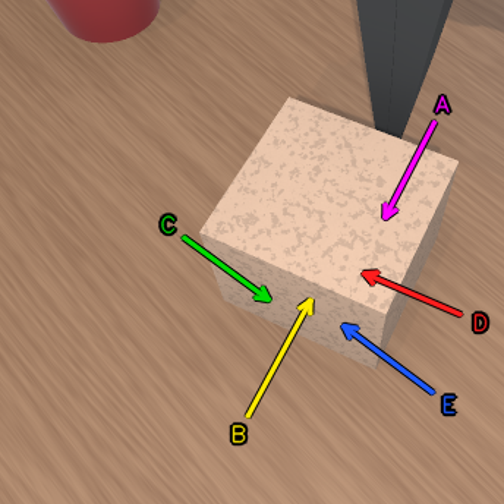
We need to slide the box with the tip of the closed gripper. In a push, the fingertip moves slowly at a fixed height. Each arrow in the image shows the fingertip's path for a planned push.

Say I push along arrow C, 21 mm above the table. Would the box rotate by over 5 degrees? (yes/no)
yes
